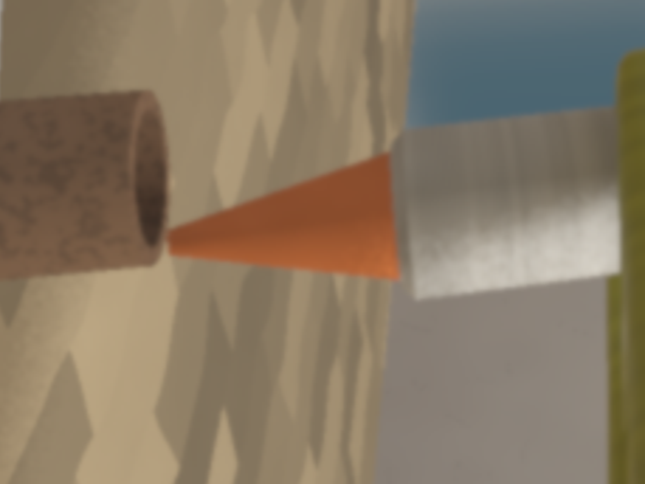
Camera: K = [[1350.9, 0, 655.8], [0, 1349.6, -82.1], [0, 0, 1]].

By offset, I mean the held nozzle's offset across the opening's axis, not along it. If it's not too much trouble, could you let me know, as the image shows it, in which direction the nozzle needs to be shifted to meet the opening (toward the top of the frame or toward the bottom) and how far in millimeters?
Toward the top of the frame, 5.1 mm
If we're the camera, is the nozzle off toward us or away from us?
toward us
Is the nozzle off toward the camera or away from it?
toward
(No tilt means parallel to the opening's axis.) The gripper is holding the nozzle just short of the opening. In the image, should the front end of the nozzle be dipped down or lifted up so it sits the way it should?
up
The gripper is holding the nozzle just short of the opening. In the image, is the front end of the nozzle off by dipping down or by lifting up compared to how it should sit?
down
